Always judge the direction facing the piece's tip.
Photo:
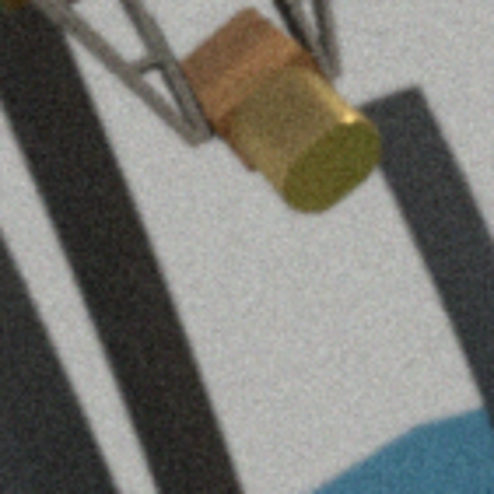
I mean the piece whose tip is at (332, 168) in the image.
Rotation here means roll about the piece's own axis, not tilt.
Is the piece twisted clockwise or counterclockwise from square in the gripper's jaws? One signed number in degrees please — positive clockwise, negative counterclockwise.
-18

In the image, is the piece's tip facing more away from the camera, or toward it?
toward
